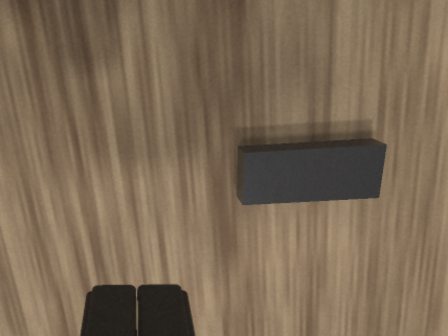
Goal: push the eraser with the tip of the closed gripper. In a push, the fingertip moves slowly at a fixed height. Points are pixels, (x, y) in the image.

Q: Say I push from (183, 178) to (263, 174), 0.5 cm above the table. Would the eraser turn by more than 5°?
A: No.
